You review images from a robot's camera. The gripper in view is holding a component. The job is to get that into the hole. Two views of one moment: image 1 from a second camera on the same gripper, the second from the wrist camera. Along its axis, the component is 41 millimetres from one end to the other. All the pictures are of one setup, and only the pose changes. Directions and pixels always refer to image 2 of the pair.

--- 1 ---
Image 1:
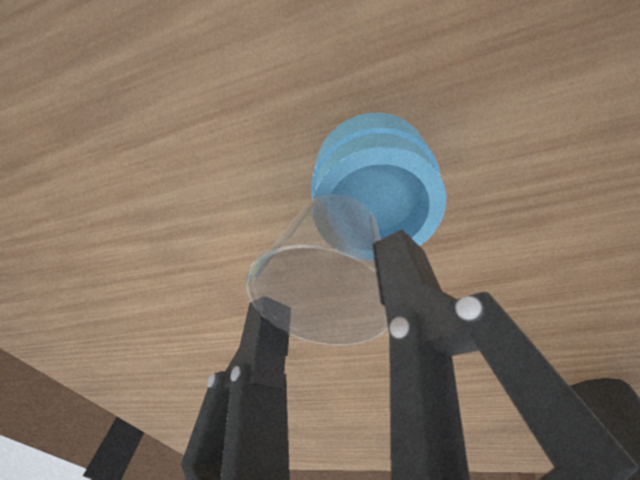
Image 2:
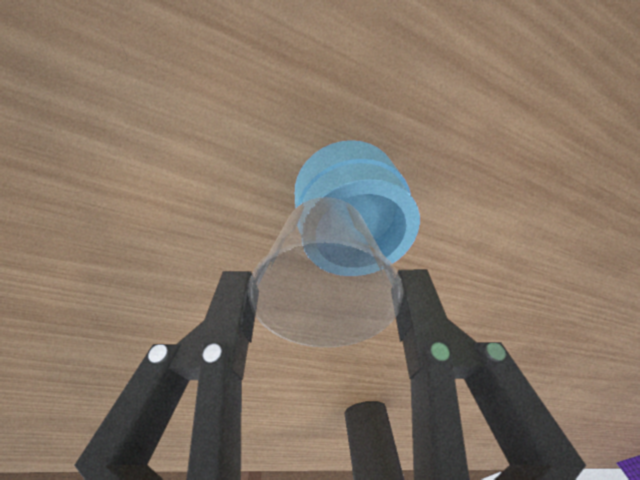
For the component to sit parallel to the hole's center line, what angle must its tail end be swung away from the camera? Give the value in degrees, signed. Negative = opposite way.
5
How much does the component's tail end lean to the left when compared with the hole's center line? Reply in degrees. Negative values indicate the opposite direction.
6
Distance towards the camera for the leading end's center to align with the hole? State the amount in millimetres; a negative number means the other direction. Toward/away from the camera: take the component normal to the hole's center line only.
-9.9
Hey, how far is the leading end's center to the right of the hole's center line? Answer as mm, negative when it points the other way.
-15.9
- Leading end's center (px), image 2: (325, 233)
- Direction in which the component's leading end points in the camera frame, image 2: [0.02, -0.58, 0.81]

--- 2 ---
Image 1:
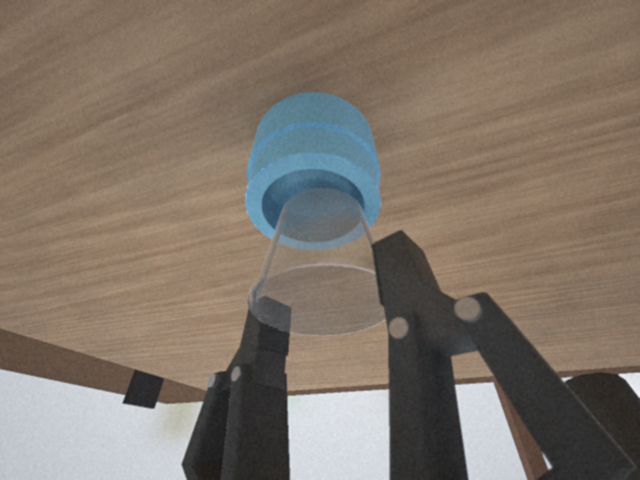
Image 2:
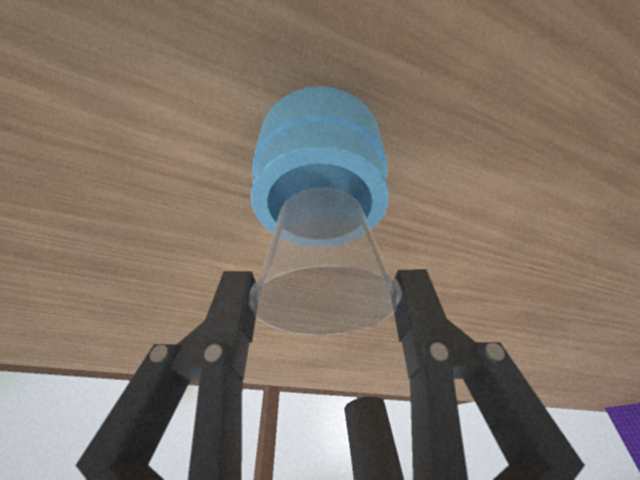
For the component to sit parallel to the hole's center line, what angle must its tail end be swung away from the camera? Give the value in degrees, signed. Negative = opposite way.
1
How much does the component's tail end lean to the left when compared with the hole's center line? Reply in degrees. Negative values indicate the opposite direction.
-2
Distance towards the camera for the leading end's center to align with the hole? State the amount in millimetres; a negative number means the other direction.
5.1
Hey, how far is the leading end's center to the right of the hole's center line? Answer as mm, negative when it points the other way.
0.6
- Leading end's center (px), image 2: (321, 219)
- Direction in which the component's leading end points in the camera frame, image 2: [-0.03, -0.77, 0.63]

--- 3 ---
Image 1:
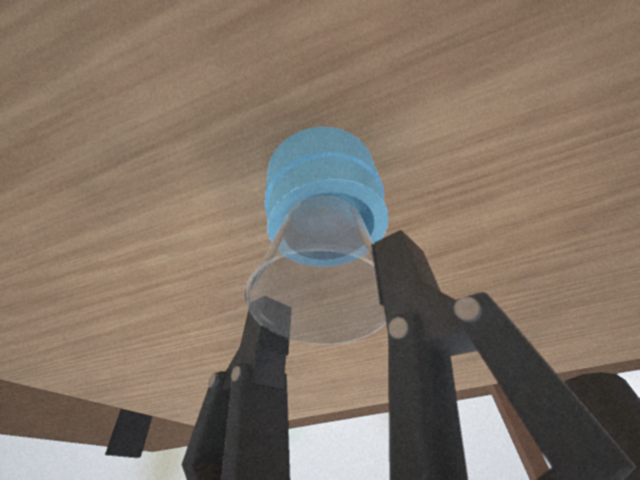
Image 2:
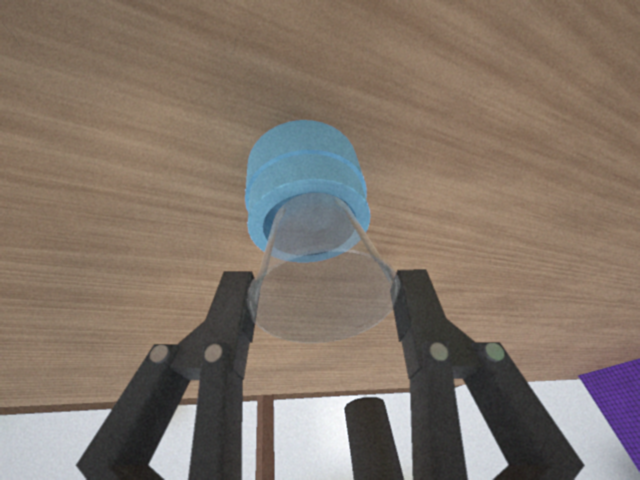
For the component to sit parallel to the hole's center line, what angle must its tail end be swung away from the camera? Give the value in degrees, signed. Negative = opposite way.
10
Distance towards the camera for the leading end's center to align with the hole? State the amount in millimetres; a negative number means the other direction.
-5.9
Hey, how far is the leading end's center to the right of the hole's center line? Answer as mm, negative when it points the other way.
1.7
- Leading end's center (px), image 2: (313, 227)
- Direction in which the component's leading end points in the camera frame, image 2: [-0.11, -0.66, 0.74]

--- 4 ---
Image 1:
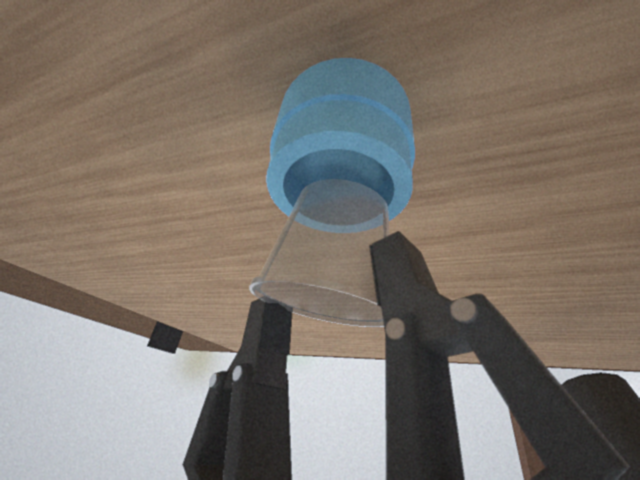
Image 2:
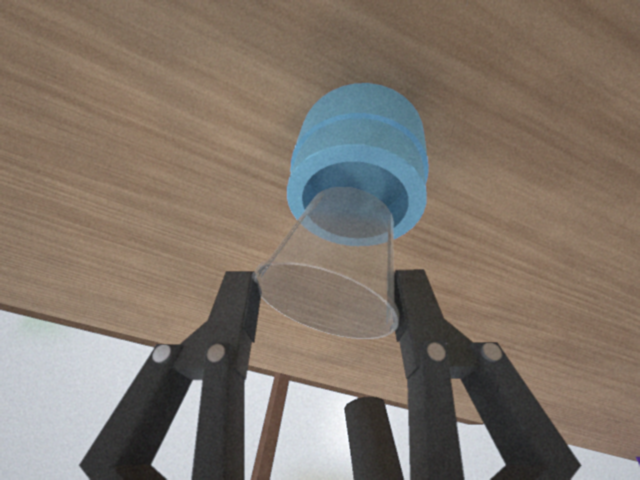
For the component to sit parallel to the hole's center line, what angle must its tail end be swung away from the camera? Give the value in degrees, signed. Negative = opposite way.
-1
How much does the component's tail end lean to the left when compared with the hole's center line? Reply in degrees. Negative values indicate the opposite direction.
9
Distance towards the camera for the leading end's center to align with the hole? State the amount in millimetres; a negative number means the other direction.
4.9
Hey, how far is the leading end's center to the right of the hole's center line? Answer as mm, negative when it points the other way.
-0.8
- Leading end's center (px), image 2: (350, 219)
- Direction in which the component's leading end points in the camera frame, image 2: [0.30, -0.76, 0.57]

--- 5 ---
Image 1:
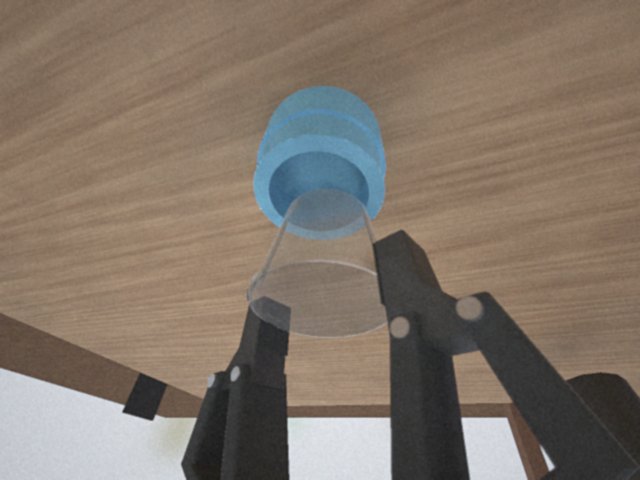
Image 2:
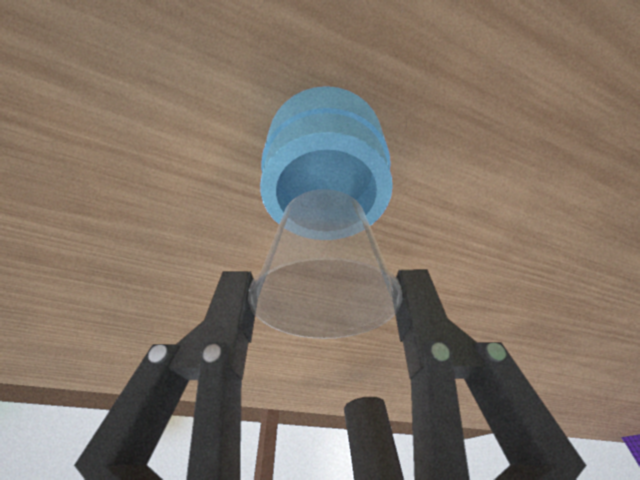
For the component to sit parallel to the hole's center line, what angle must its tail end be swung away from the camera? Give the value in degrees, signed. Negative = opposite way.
0
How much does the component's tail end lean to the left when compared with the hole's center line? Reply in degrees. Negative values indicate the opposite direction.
0
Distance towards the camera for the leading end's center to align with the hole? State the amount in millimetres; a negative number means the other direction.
7.9
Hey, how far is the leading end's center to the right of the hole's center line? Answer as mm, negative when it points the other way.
-1.2
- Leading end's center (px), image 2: (323, 222)
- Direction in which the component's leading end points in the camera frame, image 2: [0.00, -0.73, 0.69]
